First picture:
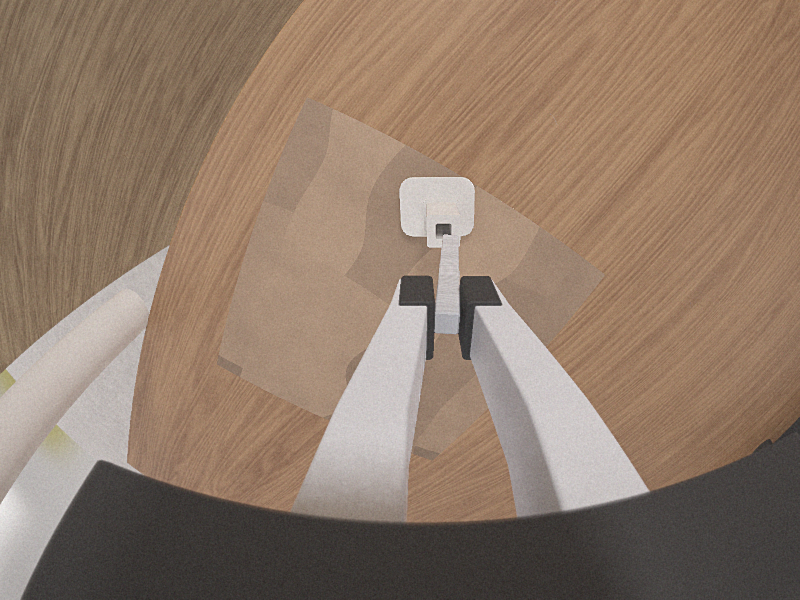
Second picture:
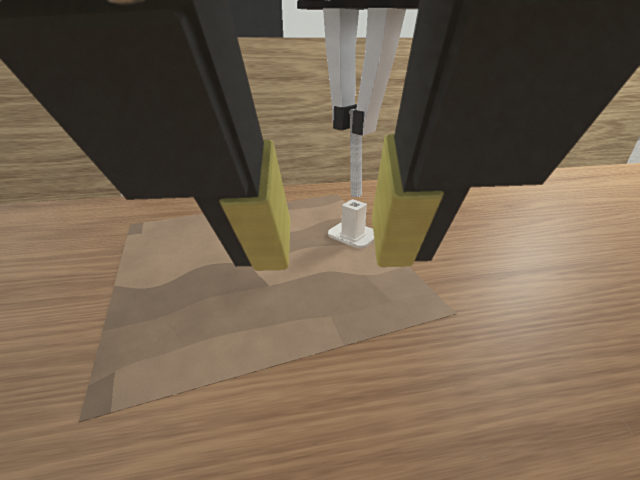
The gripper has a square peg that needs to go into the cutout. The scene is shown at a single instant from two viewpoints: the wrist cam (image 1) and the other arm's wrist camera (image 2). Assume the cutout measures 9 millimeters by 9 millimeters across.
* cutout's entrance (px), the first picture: (443, 231)
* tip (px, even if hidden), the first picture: (450, 241)
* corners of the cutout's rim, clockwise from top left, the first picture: (435, 223), (451, 223), (451, 239), (435, 239)
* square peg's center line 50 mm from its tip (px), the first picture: (448, 283)
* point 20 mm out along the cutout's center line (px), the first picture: (445, 243)
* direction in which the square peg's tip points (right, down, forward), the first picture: [0.14, -0.46, 0.87]
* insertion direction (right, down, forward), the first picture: [0.07, -0.47, 0.88]
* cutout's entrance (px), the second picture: (354, 204)
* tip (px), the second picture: (356, 196)
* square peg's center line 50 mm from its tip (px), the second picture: (356, 144)
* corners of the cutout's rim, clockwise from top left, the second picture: (348, 204), (353, 201), (360, 204), (355, 207)
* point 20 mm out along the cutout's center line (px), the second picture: (355, 185)
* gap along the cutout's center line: 11.0 mm
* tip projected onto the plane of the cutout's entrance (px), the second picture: (355, 206)
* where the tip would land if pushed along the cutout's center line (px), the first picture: (449, 235)
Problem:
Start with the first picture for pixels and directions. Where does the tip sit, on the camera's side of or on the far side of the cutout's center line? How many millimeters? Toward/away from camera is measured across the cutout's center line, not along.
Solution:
far side, 2.9 mm
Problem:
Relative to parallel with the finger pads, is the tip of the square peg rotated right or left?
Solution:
right
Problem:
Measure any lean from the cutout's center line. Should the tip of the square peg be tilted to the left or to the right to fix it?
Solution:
The tip should be tilted to the left.
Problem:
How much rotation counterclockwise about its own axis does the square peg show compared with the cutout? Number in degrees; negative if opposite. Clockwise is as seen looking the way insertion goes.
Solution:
-1
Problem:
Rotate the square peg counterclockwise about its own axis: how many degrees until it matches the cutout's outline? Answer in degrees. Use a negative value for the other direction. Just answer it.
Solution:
1
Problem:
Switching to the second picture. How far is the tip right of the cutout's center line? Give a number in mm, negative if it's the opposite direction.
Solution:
1.3
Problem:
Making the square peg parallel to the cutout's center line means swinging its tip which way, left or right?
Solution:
left
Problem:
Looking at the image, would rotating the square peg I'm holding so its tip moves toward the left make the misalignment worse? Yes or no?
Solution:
No
